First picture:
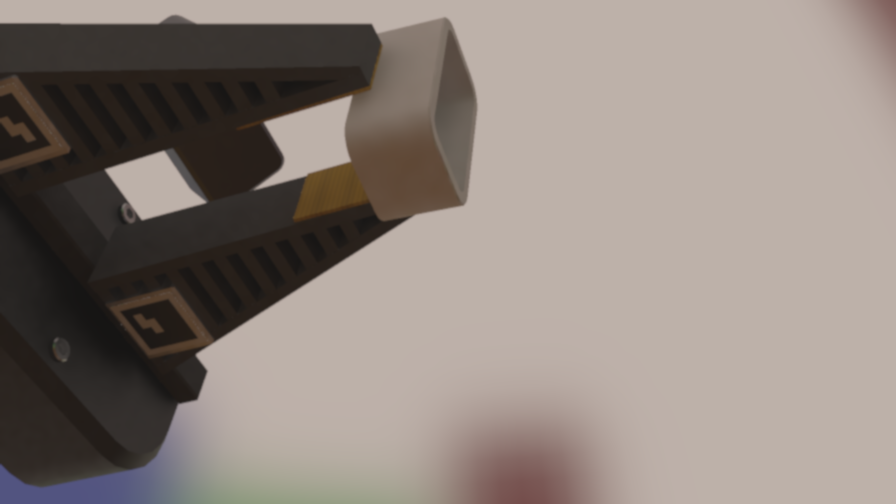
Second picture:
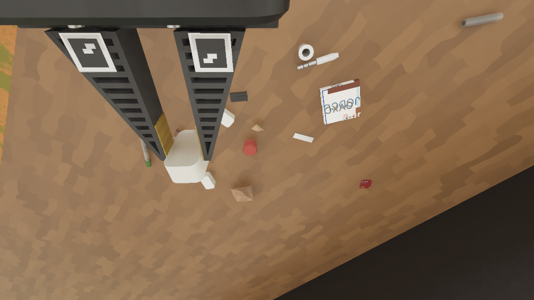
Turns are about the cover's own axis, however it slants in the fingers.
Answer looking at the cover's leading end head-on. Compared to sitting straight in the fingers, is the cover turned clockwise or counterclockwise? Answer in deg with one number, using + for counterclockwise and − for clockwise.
2

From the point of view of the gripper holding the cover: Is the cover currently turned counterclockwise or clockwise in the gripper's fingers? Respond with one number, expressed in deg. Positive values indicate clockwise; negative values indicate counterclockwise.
2
